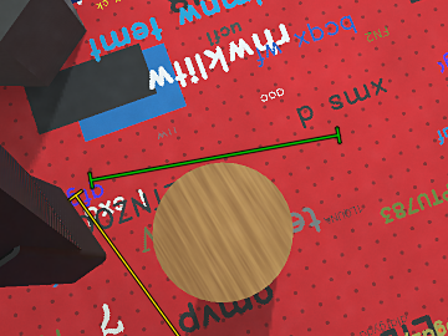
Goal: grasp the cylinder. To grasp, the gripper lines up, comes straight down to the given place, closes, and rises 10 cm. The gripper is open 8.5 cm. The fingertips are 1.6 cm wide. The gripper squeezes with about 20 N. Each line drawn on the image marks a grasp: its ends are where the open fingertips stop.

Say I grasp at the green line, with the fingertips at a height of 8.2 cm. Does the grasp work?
No.
